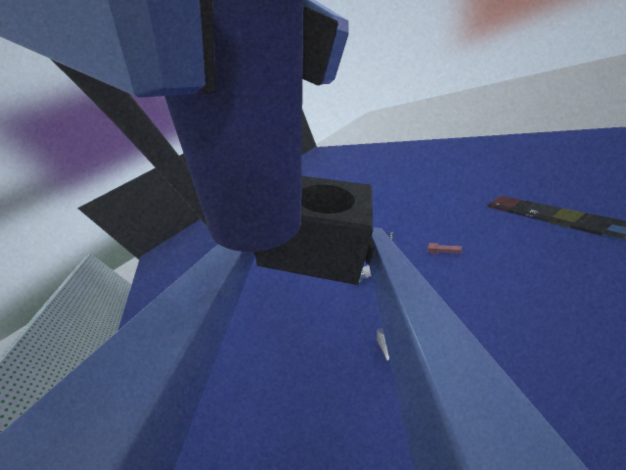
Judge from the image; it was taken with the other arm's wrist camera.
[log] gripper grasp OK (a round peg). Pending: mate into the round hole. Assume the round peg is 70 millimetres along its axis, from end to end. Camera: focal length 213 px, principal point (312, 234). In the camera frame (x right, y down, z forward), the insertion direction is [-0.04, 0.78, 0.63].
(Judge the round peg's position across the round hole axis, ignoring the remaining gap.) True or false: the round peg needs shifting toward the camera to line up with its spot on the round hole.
False

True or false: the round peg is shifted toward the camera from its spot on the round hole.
True
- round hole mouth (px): (325, 197)
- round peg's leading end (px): (257, 221)
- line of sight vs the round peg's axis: 55 degrees
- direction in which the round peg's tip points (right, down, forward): [-0.04, 0.78, 0.63]
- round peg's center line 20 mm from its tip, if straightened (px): (243, 128)
